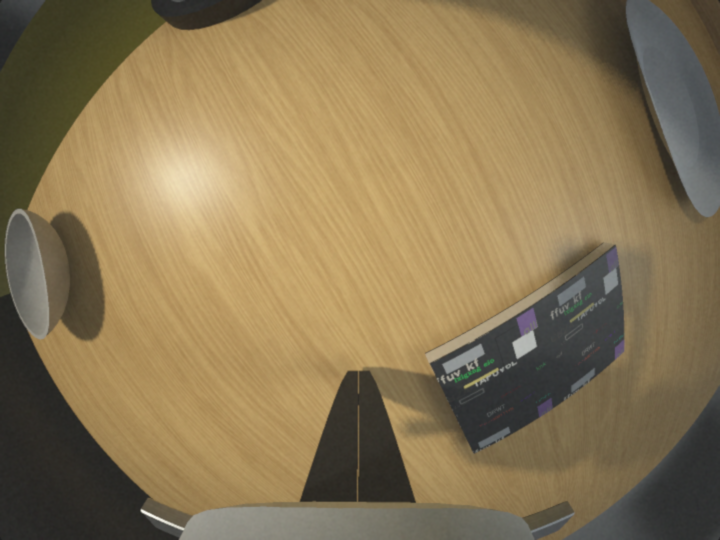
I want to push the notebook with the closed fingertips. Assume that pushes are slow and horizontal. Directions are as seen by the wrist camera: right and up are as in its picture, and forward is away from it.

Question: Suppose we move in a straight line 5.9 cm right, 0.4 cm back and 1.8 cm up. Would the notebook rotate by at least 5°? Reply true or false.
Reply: true
